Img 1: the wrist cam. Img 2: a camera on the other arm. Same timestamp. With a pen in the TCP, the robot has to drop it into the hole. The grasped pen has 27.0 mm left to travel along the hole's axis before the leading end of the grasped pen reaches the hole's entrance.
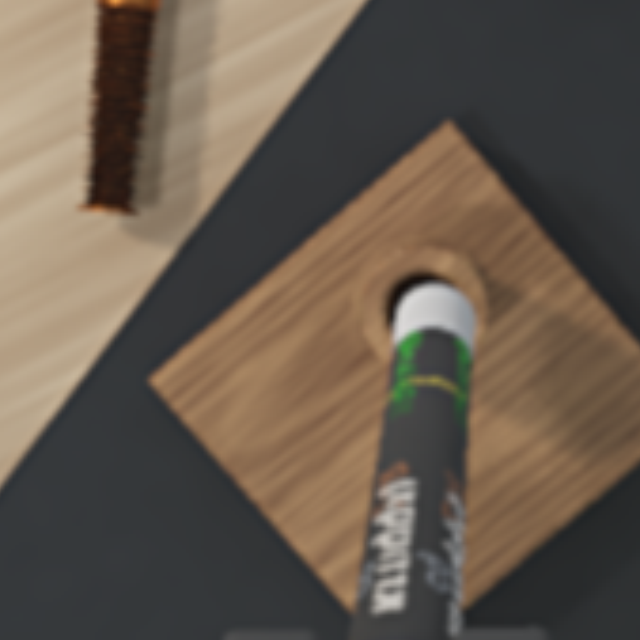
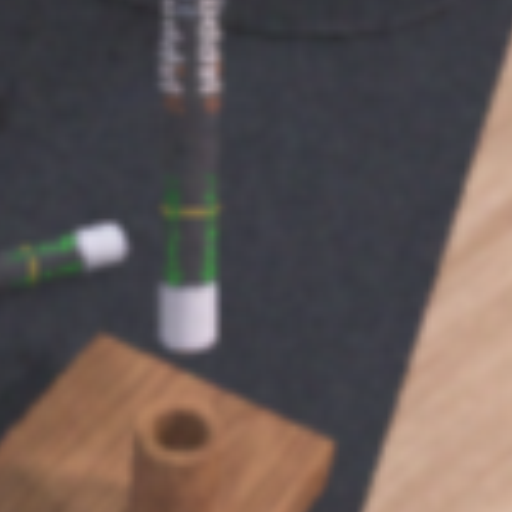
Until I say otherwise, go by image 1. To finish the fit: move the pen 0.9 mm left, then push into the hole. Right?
No. Tilt the pen's tail end 4 degrees right and 23 degrees toward the top of the picture, pivoting on its leading end. Then make that move, and slide it straight in.

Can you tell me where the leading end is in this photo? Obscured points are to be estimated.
(436, 317)

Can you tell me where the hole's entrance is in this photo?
(424, 310)

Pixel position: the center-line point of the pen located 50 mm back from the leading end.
(417, 510)

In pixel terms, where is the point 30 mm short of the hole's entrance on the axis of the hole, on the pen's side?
(430, 319)

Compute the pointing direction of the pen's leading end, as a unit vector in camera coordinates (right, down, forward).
[0.07, -0.48, 0.88]

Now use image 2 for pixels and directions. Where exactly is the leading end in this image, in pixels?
(187, 342)

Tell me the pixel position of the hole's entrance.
(180, 428)

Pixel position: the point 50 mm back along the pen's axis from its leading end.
(190, 97)

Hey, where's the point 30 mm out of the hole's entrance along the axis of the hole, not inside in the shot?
(192, 330)

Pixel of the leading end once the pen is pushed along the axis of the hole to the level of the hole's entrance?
(176, 429)

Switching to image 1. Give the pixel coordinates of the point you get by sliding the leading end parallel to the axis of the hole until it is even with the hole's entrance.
(430, 310)
